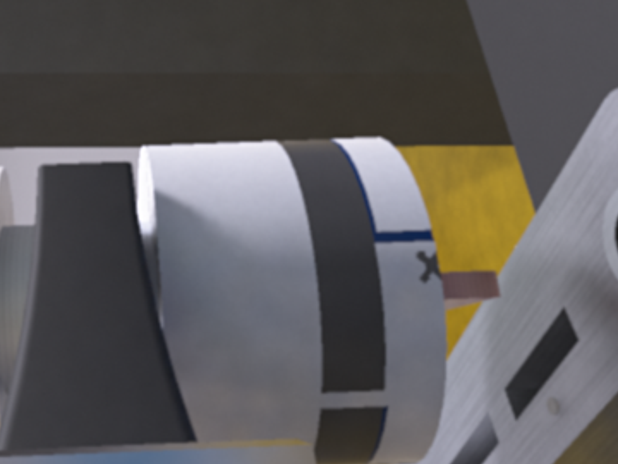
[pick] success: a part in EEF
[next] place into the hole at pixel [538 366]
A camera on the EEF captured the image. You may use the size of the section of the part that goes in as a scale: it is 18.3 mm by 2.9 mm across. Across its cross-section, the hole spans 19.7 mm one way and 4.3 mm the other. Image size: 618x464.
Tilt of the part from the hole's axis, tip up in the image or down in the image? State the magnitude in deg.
1.4° up

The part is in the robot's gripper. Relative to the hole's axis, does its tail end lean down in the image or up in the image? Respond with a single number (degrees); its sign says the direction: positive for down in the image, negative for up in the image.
1.4

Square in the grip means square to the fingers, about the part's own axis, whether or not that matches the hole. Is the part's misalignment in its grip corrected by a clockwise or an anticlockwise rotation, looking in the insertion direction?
Anticlockwise

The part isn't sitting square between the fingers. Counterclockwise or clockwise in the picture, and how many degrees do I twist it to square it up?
Counterclockwise, 26.3°
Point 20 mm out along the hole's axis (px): (373, 369)

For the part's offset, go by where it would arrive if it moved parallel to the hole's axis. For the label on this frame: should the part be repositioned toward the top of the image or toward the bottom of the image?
Bottom

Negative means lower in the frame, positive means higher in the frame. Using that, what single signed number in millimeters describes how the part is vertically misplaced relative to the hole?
+8.6 mm
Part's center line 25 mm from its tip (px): (255, 300)

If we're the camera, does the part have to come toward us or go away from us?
away from us

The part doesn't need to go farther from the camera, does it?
Yes, it does.
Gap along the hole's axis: 9.1 mm

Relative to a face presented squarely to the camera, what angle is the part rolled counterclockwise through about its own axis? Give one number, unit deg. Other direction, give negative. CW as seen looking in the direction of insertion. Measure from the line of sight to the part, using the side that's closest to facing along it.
4.9
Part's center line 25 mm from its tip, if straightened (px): (257, 294)
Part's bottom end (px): (468, 292)

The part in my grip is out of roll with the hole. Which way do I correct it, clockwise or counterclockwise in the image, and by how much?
Counterclockwise, by 26.7°.

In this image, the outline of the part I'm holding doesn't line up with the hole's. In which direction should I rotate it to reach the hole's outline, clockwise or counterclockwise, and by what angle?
Counterclockwise, 26.7°.

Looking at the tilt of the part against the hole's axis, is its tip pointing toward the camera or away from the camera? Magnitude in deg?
2.7° toward

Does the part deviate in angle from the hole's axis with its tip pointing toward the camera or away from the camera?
Toward
